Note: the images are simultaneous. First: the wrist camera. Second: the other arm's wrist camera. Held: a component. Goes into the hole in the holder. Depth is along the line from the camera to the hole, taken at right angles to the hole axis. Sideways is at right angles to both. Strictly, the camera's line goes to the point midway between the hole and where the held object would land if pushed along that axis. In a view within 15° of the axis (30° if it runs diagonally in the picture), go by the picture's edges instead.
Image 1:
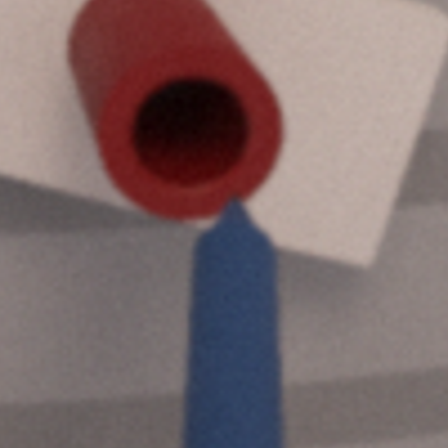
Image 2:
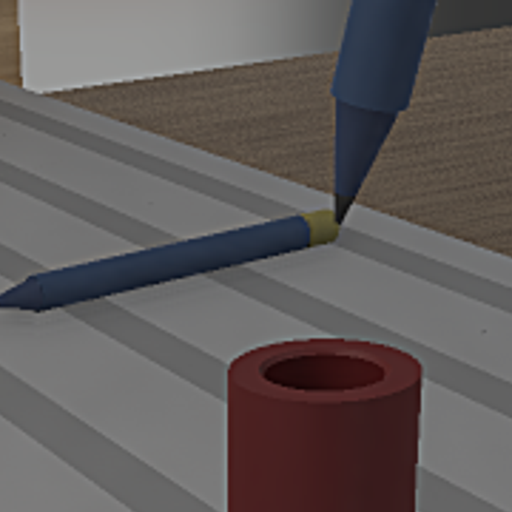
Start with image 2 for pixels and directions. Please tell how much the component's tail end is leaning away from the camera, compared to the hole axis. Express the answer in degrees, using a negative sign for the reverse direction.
-4

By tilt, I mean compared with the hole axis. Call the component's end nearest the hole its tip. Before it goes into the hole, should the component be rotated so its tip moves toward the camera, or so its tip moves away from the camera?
It should be rotated so its tip moves toward the camera.

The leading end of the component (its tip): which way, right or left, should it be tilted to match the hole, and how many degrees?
Right, 12°

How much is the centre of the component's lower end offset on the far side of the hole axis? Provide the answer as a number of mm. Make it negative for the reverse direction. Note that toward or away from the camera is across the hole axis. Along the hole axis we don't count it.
4

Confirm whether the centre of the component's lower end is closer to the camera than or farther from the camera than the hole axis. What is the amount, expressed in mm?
farther, 4 mm
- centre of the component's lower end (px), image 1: (235, 197)
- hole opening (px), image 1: (191, 134)
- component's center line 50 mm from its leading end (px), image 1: (233, 416)
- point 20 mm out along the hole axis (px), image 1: (216, 179)
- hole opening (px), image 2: (324, 368)
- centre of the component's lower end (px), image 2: (337, 222)
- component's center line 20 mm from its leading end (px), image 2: (378, 63)
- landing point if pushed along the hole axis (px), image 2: (333, 359)
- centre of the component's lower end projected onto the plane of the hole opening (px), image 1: (211, 155)

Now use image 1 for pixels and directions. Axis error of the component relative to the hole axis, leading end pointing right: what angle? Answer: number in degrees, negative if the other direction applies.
13

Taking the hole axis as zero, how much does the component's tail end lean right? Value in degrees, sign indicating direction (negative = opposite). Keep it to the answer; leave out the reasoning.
-13
